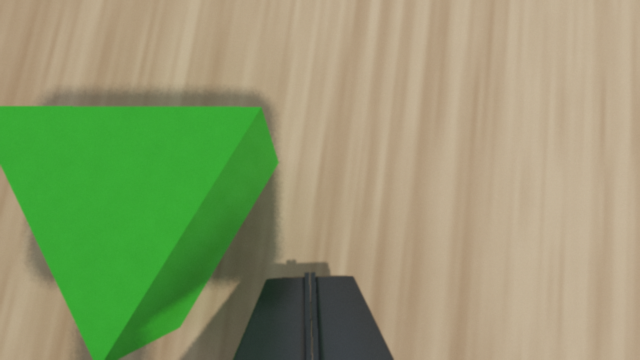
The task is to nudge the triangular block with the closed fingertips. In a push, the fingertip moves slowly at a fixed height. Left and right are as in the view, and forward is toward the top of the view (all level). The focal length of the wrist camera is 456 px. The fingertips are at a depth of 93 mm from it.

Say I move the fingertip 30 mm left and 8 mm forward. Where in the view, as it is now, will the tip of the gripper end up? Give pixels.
(164, 253)

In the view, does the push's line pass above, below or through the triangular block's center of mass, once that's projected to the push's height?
Below it

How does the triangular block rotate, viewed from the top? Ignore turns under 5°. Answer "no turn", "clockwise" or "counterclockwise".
clockwise

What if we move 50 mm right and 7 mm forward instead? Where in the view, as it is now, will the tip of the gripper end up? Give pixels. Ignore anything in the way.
(548, 259)

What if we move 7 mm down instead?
(310, 291)

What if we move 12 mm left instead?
(250, 293)

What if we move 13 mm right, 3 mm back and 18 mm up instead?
(388, 317)

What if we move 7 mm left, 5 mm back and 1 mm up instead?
(274, 322)
